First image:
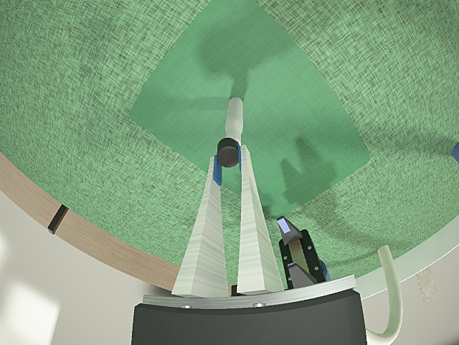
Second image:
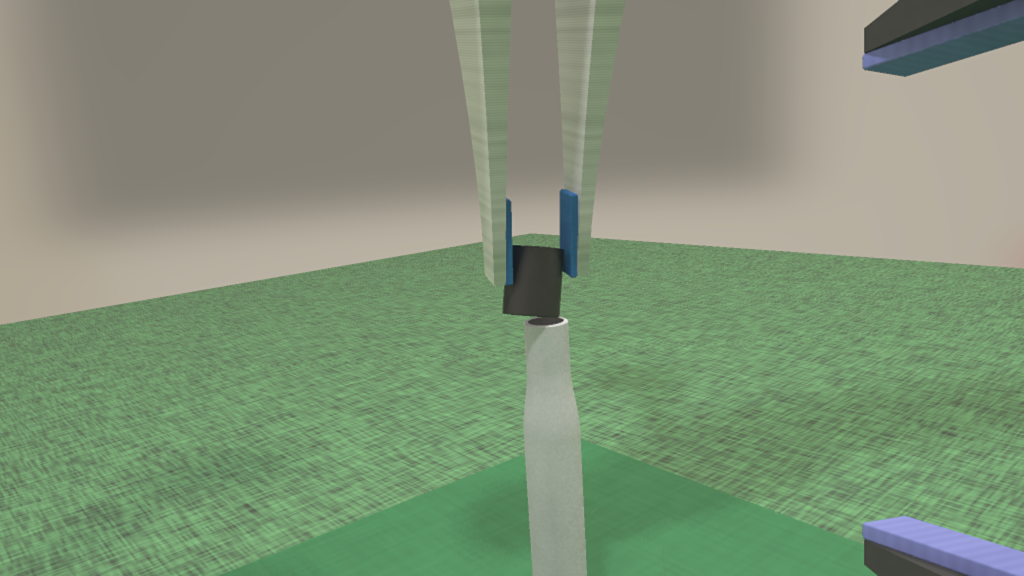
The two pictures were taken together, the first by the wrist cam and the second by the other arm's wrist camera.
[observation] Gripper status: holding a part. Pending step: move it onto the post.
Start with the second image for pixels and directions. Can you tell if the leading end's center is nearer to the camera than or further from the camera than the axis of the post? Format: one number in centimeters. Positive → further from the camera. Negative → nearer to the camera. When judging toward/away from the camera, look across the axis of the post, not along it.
-0.05

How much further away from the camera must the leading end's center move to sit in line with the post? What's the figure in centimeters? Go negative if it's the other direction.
0.05

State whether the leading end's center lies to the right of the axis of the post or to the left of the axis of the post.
Left

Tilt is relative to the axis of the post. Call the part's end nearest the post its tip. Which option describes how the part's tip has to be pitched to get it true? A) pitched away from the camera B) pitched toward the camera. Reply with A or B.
A

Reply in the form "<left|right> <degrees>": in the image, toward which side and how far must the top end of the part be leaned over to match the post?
left 7

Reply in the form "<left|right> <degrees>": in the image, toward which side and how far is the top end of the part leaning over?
right 7

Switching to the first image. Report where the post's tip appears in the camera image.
[232, 145]

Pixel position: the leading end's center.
[227, 147]

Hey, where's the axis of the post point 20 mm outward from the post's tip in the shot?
[231, 160]

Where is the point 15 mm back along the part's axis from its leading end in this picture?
[228, 154]

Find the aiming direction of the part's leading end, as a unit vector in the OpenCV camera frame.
[-0.05, -0.47, 0.88]

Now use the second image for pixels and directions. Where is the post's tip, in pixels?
[545, 321]

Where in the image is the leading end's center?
[530, 315]

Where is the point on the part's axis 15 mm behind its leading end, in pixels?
[534, 263]

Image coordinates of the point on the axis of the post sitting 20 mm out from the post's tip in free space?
[542, 252]

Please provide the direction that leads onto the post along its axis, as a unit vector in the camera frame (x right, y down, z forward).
[0.06, 0.98, 0.20]

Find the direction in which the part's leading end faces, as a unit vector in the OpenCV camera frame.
[-0.07, 1.00, 0.01]

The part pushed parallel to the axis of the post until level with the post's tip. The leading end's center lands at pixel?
[531, 322]

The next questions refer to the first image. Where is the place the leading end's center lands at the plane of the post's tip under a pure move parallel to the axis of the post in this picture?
[227, 146]
